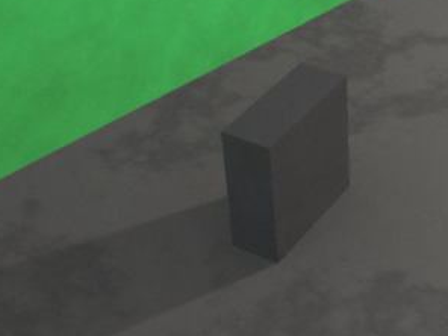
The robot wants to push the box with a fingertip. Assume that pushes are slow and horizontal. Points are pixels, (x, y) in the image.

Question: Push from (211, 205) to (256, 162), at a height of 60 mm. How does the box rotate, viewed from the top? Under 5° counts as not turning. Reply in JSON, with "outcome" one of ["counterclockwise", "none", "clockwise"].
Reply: {"outcome": "none"}
